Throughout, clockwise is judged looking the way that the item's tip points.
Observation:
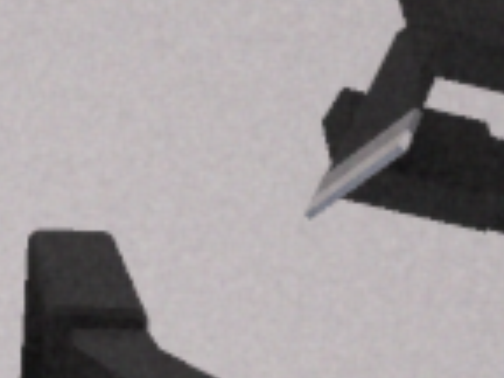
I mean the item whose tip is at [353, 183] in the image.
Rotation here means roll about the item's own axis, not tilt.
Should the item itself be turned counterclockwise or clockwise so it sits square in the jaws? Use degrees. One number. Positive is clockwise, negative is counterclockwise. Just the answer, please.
19
